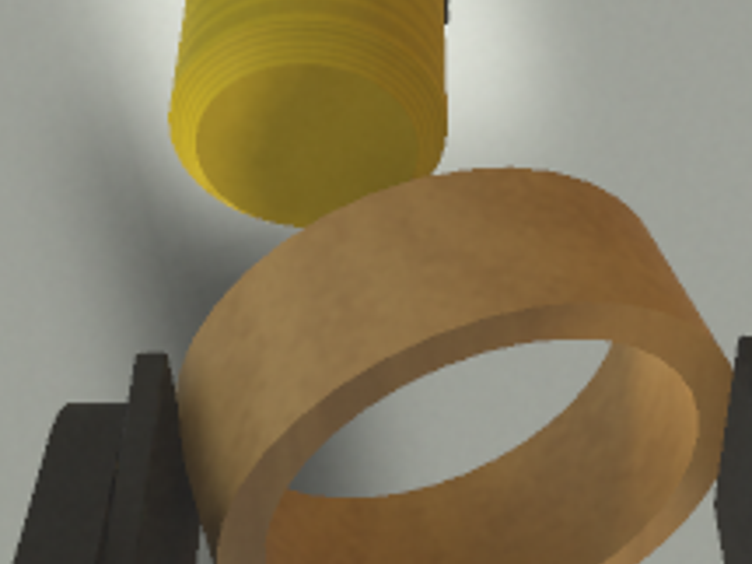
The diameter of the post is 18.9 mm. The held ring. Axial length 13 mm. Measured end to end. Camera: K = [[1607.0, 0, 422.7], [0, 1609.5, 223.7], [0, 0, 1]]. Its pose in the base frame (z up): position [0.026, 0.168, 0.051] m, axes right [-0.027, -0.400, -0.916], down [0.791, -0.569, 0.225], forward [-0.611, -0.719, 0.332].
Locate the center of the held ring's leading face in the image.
[425, 360]
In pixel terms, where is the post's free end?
[307, 150]
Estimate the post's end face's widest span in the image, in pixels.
222 px
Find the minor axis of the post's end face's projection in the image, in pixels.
162 px
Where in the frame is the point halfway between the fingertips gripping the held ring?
[454, 429]
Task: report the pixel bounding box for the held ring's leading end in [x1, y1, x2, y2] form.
[173, 165, 660, 523]
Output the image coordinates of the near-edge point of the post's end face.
[305, 64]
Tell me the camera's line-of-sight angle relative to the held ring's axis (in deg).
52°
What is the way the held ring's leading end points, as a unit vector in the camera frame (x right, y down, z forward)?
[-0.32, -0.67, 0.67]
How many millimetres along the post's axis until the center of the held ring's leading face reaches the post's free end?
5.7 mm
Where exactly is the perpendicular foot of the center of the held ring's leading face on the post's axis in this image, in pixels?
[303, 211]
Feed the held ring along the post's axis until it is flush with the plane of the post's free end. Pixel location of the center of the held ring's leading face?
[425, 300]
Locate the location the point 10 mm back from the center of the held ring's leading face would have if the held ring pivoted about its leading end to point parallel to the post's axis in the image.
[427, 476]
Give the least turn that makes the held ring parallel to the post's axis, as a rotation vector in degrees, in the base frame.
[2, -17, 7]
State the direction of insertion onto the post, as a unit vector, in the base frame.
[-0.99, -0.09, 0.08]
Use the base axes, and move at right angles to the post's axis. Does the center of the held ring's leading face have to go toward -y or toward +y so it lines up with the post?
+y
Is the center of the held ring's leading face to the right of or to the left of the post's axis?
right
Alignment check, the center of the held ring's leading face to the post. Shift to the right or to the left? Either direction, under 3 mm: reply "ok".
left
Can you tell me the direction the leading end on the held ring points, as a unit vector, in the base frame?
[-0.93, 0.03, 0.37]
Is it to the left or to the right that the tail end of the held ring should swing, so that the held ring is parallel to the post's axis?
left
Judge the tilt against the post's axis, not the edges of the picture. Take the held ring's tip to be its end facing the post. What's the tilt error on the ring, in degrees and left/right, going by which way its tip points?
18° left
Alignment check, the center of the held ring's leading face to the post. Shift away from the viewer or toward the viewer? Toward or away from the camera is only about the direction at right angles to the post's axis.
toward
